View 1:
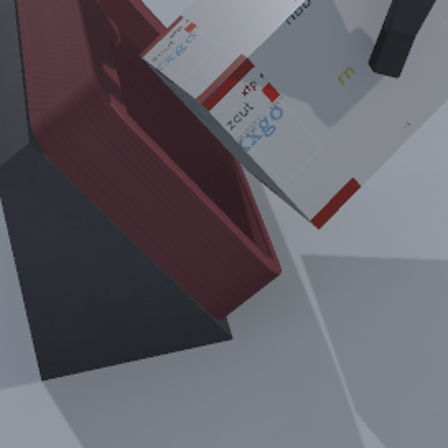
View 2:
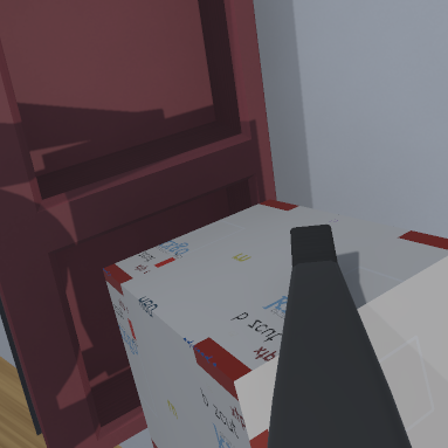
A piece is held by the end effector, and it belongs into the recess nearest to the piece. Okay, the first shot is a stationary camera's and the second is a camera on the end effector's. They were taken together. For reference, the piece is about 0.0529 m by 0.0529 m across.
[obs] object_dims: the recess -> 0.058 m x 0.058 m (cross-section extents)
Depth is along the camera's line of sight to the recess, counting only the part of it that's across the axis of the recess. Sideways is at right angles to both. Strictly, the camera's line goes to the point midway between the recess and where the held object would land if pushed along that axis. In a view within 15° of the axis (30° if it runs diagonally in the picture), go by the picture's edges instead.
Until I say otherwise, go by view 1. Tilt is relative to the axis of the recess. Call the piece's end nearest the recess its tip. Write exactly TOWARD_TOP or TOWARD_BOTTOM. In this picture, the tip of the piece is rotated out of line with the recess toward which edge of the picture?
TOWARD_BOTTOM
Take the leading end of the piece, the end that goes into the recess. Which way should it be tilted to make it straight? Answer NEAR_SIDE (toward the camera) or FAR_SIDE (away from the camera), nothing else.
FAR_SIDE
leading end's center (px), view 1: [226, 140]
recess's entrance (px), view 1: [185, 138]
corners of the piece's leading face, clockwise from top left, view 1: [139, 55], [201, 103], [318, 229], [247, 170]
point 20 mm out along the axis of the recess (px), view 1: [239, 95]
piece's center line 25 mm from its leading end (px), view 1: [288, 78]
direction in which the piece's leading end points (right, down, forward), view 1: [-0.70, 0.70, -0.13]
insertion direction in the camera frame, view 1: [-0.78, 0.62, 0.09]
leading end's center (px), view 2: [216, 317]
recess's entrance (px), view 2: [179, 302]
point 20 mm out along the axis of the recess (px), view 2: [211, 338]
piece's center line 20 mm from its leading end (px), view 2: [248, 339]
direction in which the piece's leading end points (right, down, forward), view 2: [-0.51, 0.04, 0.86]
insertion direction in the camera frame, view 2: [-0.56, -0.20, 0.81]
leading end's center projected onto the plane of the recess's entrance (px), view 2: [202, 302]
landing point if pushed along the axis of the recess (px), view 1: [201, 159]
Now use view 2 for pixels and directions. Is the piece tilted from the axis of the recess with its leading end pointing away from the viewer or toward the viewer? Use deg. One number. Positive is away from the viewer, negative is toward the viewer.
+13
